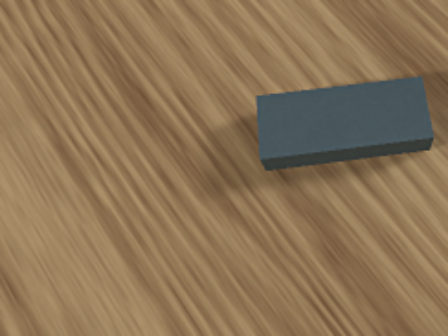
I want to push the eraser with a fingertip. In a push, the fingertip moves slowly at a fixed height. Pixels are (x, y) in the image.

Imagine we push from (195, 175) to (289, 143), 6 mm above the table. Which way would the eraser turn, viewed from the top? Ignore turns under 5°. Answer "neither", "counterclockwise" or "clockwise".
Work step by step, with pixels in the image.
In the image, it goes mostly right.
The center of mass is at (344, 123).
The push's line passes through the center of mass.
Pushing right, through the center of mass, slides it with almost no turn.
Answer: neither
